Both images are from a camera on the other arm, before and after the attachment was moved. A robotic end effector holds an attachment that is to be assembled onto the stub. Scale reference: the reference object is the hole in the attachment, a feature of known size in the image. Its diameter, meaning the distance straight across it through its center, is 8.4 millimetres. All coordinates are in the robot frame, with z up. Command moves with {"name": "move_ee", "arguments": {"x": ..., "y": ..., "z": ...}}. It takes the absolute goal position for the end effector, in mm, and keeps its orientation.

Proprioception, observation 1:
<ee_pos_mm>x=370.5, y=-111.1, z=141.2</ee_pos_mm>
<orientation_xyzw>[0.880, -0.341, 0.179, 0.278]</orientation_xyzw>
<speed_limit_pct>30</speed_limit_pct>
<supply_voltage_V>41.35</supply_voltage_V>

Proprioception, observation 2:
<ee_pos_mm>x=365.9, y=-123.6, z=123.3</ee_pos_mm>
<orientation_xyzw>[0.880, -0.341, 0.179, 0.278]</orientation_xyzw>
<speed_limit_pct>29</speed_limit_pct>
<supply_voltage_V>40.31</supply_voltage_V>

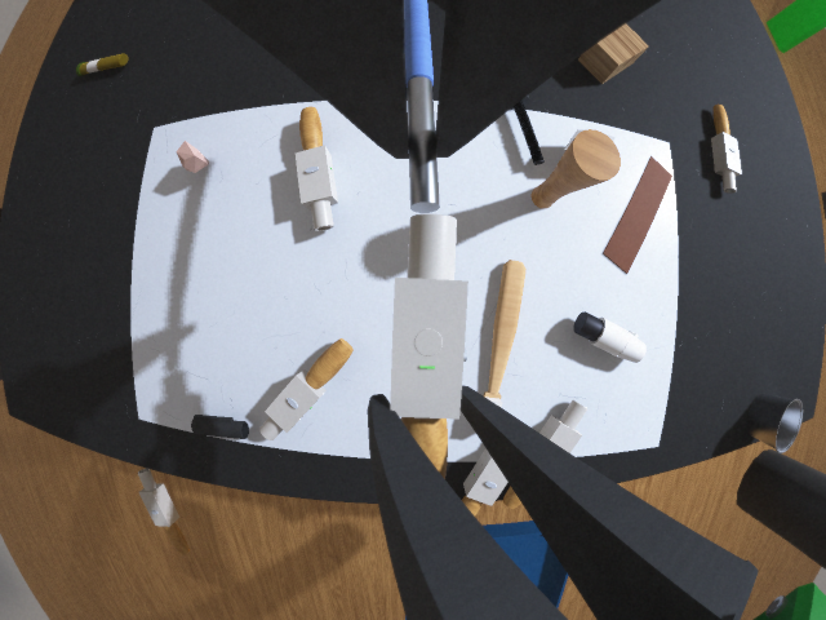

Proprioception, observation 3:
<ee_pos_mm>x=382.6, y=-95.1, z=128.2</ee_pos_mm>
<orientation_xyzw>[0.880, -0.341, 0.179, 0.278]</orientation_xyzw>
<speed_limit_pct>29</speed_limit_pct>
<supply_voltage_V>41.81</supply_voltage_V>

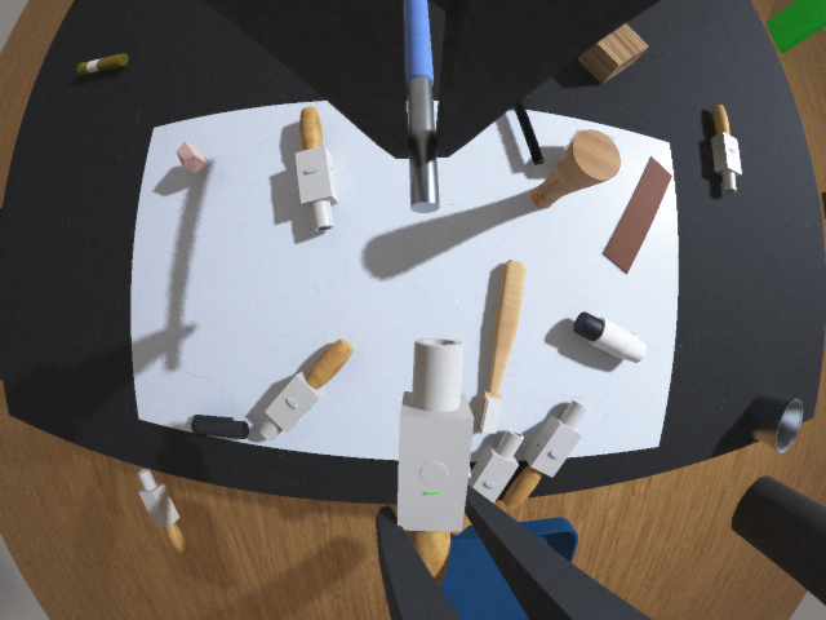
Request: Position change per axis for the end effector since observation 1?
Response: x=12.1, y=16.0, z=-13.0
